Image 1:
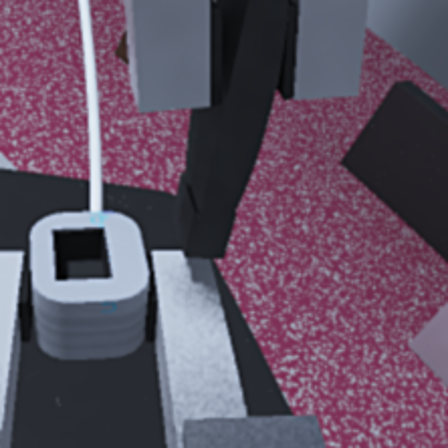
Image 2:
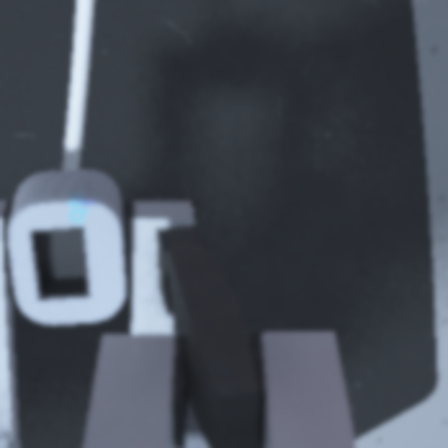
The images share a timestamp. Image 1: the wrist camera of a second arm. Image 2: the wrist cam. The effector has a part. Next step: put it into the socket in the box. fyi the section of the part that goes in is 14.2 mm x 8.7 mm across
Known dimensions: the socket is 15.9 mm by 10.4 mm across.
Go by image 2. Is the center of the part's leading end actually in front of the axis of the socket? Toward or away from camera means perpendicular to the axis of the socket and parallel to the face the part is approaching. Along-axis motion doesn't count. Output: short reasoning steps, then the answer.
Image 2: tip at (177, 255), socket at (60, 264)
Image 1: tip at (197, 238), socket at (81, 252)
Let g be the gap along the axis, d the offset away from image 2's camera, and s the offset to the right in image 2
s ≈ 24.3 mm
In image 2 it looks -4.1 mm out along the axis: 0.48 g + 0.87 d - 0.11 s = -4.1
In image 1 it looks 3.1 mm out along the axis: 0.77 g - 0.63 d + 0.01 s = 3.1
Solving: g = 1.6 mm, d = -2.5 mm
Final answer: yes
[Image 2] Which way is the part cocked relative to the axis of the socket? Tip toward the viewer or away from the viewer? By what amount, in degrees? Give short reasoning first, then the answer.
Tip at (177, 255)
50 mm back along its center line: (227, 397)
If it were straight, that would be at (197, 400)
The difference has a component of 2.1 px toward the viewer
At about 4.96 px/mm, that's 2.1 / 4.96 = 0.4 mm
Its tail end leans asin(0.4 / 50) = 0° that way
Final answer: 0°
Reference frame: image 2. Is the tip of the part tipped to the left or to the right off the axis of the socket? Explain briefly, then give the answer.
Tip at (177, 255)
50 mm back along its center line: (227, 397)
If it were straight, that would be at (197, 400)
The difference has a component of 30.2 px to the right
At about 6.15 px/mm, that's 30.2 / 6.15 = 4.9 mm
Its tail end leans asin(4.9 / 50) = 6° that way, so its tip points to the left
Final answer: left
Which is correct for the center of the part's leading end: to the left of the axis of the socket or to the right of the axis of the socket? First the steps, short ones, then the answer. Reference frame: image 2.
Tip at (177, 255), socket at (60, 264)
Gap along the axis ≈ 1.6 mm
Pushed straight in, it lands at (177, 251)
Its miss has a component of 116.8 px to the right
Scale that way ≈ 4.8 px/mm
Offset = 116.8 / 4.8 = 24.3 mm
Final answer: right
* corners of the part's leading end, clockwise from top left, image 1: (172, 218), (209, 220), (222, 259), (183, 258)
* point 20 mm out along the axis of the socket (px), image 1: (80, 171)
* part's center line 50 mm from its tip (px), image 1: (249, 13)
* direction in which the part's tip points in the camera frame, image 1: [-0.10, 0.73, 0.68]
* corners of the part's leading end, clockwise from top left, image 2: (156, 228), (196, 224), (197, 281), (159, 285)
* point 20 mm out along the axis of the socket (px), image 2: (55, 314)
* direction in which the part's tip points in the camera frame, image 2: [-0.19, -0.57, 0.80]
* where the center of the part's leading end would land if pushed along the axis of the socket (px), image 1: (196, 244)
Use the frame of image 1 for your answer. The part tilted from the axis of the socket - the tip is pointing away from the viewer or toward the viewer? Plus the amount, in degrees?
toward, 1°
